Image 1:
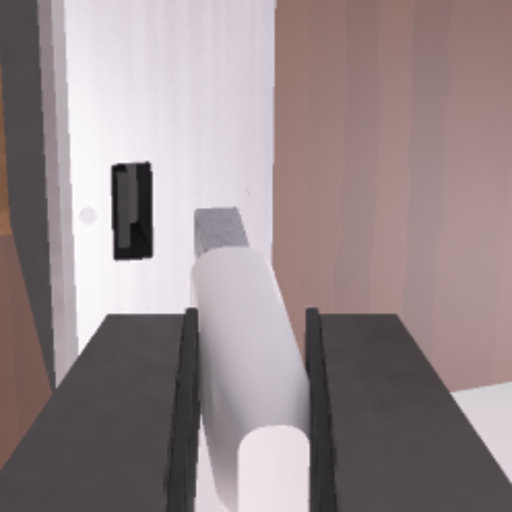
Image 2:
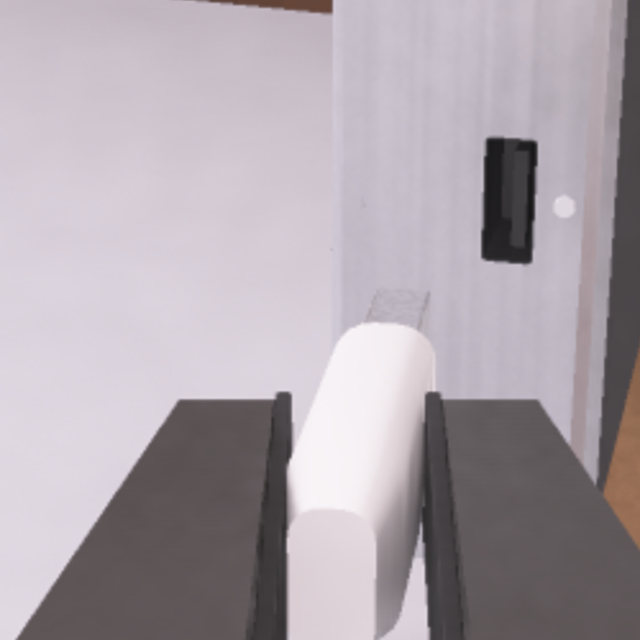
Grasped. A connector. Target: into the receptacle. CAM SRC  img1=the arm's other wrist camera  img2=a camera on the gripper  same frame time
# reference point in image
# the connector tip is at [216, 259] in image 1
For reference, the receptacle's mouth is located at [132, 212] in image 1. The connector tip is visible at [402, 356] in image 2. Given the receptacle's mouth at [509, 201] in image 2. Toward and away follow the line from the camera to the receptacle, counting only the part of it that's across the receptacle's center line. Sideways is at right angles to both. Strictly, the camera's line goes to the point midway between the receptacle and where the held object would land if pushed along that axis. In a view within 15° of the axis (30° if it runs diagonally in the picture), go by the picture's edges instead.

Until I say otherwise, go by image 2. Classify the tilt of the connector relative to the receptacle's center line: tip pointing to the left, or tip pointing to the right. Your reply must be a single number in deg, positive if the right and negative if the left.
-4
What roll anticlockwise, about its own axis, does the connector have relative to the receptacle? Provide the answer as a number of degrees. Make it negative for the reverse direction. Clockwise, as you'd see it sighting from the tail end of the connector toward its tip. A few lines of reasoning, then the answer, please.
Across its tip, its midline runs from [375, 354] to [429, 357]
Matched to the receptacle, that would run from [375, 354] to [429, 357]
So it's rolled about 0°
=> 0
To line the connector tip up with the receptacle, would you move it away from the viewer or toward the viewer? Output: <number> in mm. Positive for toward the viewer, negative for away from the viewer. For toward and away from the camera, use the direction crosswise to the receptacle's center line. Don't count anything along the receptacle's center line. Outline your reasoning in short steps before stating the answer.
Image 2: tip at [402, 356], receptacle at [509, 201]
Image 1: tip at [216, 259], receptacle at [132, 212]
Let g be the gap along the axis, d the offset away from image 2's camera, and s the offset to the right in image 2
s ≈ -2.3 mm
In image 2 it looks 15.4 mm out along the axis: 0.37 g + 0.93 d + 0.02 s = 15.4
In image 1 it looks 8.0 mm out along the axis: 0.39 g - 0.66 d - 0.64 s = 8.0
Solving: g = 26.8 mm, d = 5.9 mm
=> 5.9
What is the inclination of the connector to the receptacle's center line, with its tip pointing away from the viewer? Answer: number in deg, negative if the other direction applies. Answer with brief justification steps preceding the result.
If it were straight, the connector would be seen about 27° from end-on
It's seen about 22° from end-on
Its tail end leans 27 - 22 = 5° toward the viewer, so its tip points away from the viewer
=> 5
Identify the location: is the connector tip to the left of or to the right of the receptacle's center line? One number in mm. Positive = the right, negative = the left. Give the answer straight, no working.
-2.3
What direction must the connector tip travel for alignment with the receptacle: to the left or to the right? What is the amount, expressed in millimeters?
right, 2.3 mm
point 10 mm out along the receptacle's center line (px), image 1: [146, 243]
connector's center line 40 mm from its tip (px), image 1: [272, 479]
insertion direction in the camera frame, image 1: [-0.23, -0.39, 0.89]
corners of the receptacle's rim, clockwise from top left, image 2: [485, 136], [538, 140], [532, 265], [480, 260]
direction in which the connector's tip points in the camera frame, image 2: [0.13, -0.35, 0.93]
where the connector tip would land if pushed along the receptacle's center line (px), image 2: [460, 243]
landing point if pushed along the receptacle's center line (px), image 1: [169, 172]
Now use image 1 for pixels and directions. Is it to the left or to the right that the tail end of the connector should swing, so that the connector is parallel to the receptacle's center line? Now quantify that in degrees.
right, 6°
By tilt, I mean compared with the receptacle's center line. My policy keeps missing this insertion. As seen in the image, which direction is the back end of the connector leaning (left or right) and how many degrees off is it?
Left, 6 degrees
